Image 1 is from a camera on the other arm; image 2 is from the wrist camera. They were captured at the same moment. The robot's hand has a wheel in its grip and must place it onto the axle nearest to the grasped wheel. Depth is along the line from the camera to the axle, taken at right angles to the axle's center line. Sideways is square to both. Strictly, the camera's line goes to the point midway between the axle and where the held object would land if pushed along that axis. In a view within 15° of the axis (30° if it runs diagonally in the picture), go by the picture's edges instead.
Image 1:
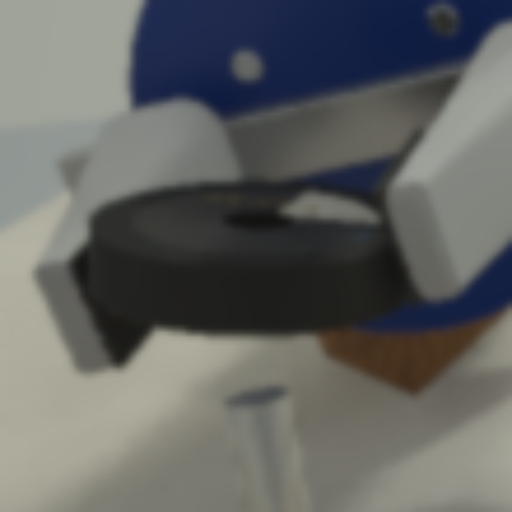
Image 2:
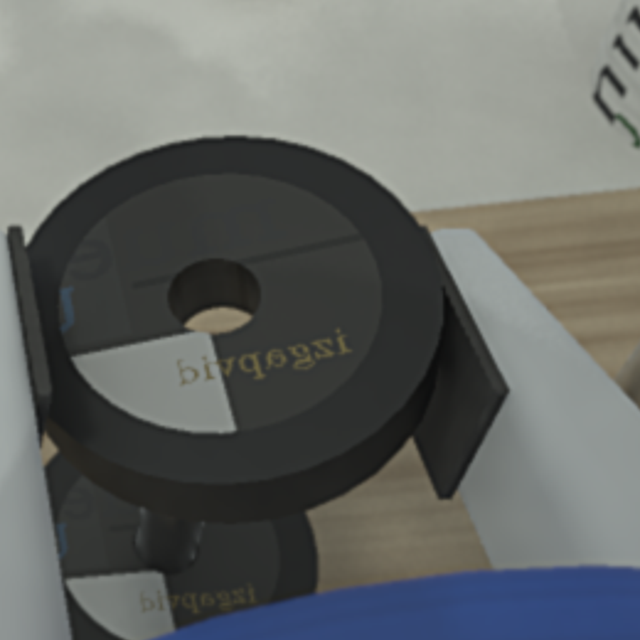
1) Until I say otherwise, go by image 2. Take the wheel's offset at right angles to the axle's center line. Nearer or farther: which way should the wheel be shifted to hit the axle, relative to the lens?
Farther
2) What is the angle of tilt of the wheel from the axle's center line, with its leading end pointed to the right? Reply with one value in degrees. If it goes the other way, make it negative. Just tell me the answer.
12
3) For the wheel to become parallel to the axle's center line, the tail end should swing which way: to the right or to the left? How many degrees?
right, 12°
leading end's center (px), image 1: (258, 287)
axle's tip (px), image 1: (256, 397)
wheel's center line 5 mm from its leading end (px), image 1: (258, 252)
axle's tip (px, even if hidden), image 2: (207, 373)
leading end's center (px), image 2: (221, 344)
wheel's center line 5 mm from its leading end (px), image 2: (217, 319)
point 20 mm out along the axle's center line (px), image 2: (230, 278)
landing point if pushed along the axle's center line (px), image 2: (205, 407)
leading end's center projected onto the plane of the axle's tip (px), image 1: (276, 385)
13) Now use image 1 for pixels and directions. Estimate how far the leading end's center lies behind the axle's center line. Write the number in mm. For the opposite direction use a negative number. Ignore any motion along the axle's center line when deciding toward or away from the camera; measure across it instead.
3.8
